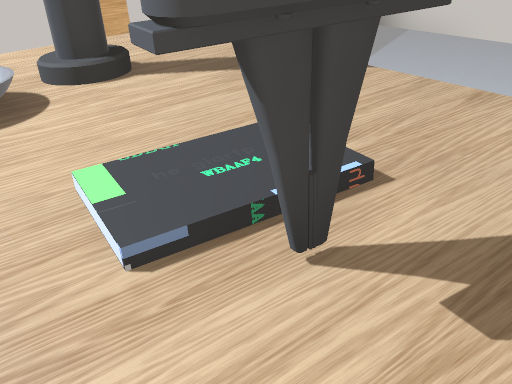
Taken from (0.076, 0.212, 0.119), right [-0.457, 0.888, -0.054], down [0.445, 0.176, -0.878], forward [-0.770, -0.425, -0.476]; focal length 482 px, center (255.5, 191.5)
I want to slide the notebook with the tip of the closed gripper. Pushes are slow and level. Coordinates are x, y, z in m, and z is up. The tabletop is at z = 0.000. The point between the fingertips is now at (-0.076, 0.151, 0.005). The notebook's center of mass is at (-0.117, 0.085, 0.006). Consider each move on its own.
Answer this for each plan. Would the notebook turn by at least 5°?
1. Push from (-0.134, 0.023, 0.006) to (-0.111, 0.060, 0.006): Yes
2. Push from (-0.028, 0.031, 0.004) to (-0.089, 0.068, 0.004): No
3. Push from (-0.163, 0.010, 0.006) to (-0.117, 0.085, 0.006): No
